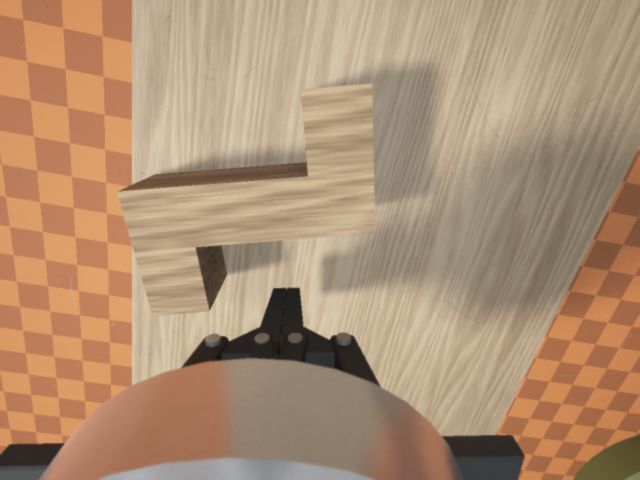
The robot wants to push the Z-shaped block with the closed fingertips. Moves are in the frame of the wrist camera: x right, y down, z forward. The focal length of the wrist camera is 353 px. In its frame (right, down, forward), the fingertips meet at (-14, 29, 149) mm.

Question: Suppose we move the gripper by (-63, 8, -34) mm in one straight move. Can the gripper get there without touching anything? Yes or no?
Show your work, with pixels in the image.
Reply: Path of the gripper's tip: (287, 307) to (82, 354)
Height above the table: 21 mm to 55 mm
Nothing is in the way.
Answer: Yes
